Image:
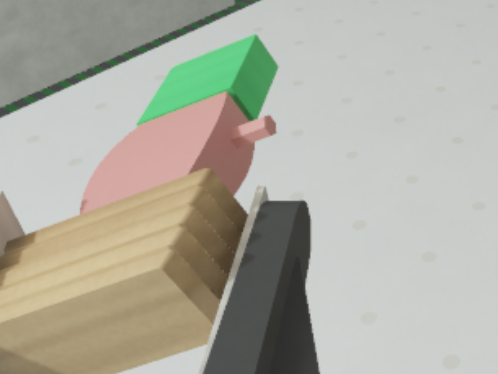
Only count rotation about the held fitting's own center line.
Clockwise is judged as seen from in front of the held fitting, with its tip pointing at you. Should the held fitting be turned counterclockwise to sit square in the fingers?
Yes
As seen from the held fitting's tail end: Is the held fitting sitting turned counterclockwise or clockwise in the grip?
Counterclockwise
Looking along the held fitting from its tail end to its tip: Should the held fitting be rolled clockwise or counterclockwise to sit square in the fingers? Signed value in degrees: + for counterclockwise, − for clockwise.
-23
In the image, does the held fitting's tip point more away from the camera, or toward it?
Away
